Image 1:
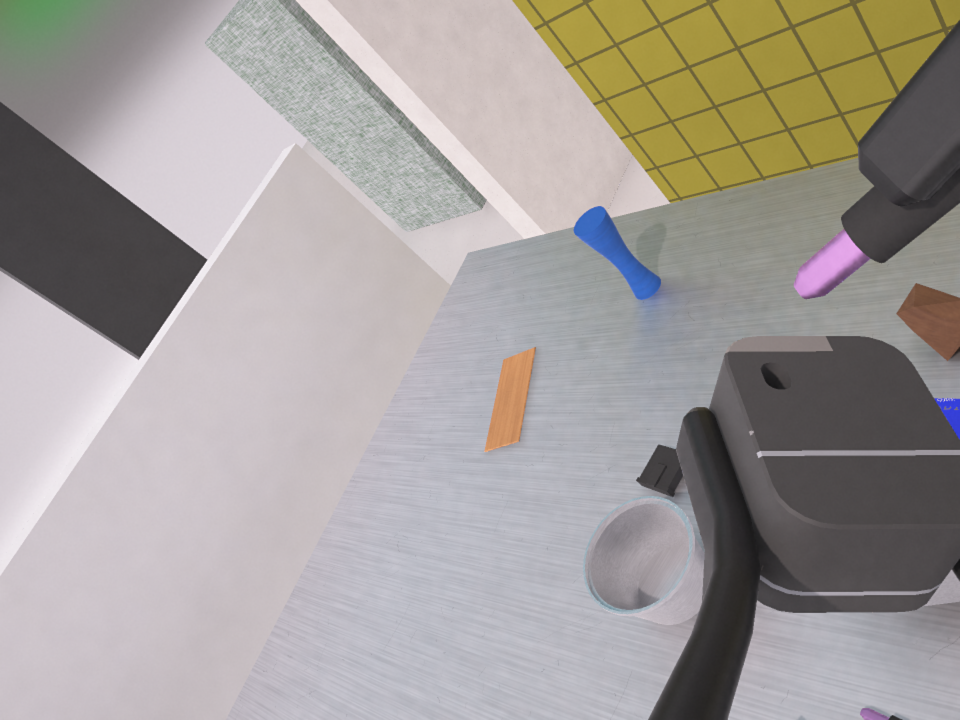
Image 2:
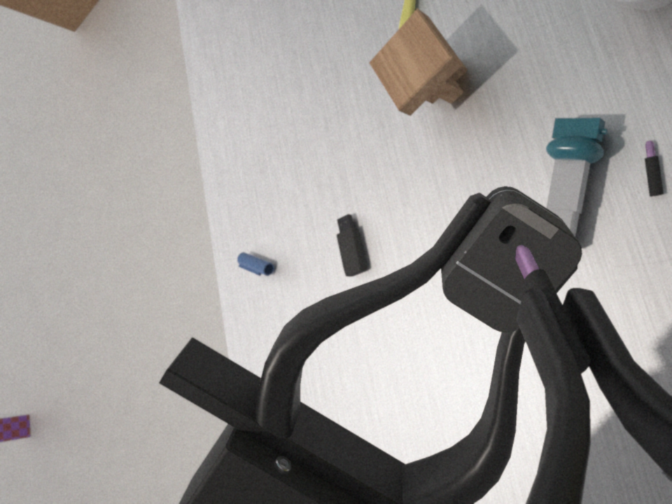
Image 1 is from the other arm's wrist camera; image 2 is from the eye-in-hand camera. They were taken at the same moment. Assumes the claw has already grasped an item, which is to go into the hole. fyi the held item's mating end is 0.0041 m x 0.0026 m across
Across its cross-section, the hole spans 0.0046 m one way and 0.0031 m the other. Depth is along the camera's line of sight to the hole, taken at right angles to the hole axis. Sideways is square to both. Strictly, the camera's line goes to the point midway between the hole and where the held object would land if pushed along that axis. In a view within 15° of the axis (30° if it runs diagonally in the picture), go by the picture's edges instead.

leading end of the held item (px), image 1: (801, 290)
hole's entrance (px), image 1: (776, 375)
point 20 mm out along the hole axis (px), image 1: (827, 232)
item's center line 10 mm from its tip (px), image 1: (871, 231)
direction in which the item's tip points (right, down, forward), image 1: [-0.39, 0.53, 0.75]
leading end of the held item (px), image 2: (519, 249)
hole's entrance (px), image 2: (508, 234)
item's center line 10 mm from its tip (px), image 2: (536, 284)
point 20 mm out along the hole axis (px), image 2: (522, 268)
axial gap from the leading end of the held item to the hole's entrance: 11.7 mm
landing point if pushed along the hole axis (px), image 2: (511, 230)
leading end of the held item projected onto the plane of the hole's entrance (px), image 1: (773, 368)

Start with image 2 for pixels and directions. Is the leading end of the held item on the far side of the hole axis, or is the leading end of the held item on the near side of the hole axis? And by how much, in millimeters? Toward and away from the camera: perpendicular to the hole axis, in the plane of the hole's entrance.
0.6 mm to the near side

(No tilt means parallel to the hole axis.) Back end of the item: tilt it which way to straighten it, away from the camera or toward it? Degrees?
Toward the camera, 26°

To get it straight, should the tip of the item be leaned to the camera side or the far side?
Lean it 26° to the far side.

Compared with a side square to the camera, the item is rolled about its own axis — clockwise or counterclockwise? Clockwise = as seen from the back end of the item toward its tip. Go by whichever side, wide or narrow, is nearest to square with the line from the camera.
clockwise

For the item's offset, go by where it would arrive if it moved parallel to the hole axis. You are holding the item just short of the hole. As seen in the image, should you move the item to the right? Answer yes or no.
No

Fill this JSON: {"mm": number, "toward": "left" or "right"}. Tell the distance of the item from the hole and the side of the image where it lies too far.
{"mm": 1.1, "toward": "right"}

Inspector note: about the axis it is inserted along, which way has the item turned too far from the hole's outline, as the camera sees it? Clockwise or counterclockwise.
counterclockwise

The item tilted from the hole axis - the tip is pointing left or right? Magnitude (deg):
1 deg left

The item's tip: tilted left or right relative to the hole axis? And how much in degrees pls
1 deg left

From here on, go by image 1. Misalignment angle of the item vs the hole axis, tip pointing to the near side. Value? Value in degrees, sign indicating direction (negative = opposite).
0
